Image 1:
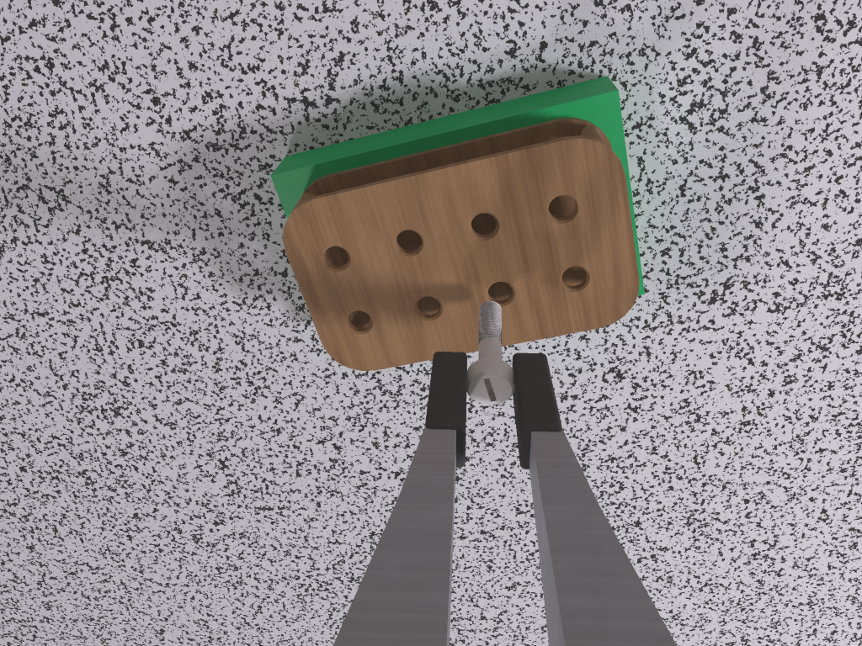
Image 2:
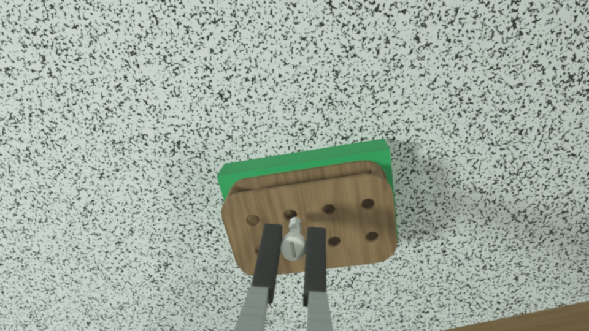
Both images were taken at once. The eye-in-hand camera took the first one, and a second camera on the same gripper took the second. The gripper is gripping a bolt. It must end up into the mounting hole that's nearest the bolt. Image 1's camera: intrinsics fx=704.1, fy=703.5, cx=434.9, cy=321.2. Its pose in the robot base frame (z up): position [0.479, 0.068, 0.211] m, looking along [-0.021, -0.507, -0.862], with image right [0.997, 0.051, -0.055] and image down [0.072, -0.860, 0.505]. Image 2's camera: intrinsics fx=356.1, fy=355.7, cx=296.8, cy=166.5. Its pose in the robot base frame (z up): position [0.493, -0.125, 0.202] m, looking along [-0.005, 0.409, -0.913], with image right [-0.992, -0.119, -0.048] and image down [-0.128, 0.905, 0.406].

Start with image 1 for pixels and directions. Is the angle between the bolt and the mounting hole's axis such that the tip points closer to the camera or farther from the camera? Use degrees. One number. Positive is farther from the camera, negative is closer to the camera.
-10.0

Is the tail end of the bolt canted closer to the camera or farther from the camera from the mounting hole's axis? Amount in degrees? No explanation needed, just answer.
10.0° farther

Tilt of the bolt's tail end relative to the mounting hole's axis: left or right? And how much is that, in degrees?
1.1° left

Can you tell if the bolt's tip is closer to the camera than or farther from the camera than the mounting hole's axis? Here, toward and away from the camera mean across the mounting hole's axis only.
farther
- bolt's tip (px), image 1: (490, 308)
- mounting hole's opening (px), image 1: (500, 293)
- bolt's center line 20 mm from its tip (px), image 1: (490, 360)
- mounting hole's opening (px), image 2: (290, 215)
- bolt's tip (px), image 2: (295, 222)
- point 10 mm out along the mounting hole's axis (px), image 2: (289, 226)
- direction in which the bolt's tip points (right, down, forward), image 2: [0.03, -0.24, 0.97]
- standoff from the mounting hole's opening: 7.2 mm
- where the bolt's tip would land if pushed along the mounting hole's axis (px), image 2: (296, 214)
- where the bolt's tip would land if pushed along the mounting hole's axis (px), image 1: (490, 296)
